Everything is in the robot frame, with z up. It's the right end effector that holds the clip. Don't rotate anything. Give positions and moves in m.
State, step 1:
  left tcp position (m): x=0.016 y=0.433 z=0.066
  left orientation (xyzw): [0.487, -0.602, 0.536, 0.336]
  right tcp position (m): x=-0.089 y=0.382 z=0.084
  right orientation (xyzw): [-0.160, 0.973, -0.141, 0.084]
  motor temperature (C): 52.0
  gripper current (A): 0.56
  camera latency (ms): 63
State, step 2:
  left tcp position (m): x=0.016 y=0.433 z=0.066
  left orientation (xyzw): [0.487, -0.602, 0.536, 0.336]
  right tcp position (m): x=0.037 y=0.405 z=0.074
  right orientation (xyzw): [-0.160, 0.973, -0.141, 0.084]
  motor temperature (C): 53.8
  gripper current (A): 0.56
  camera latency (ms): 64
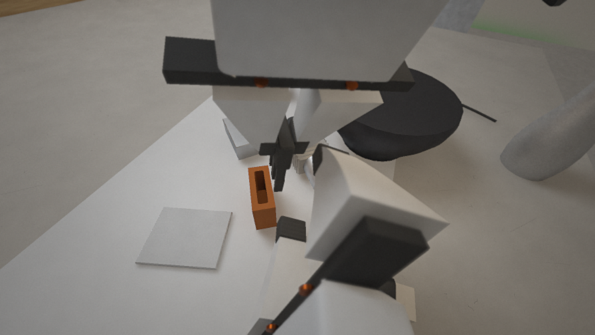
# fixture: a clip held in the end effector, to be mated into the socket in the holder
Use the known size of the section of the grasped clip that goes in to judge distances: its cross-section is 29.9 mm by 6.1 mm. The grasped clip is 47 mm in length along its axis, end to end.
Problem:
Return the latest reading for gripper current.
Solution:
0.56 A
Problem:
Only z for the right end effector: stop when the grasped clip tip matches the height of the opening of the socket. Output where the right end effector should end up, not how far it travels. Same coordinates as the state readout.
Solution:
x=0.037 y=0.405 z=0.065
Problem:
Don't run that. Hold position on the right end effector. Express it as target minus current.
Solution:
x=0.000 y=0.000 z=0.000
